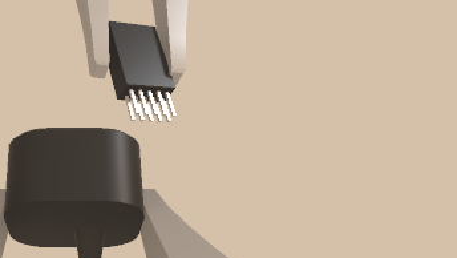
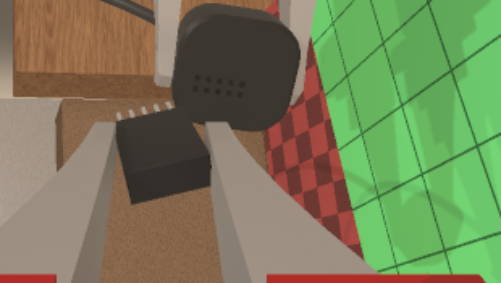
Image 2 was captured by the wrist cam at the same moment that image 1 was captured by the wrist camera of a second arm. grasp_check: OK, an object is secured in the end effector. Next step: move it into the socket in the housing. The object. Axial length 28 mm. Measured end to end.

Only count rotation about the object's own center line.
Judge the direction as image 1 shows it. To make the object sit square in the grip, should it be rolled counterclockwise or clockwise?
Counterclockwise
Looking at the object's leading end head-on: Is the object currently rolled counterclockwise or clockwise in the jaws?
Clockwise
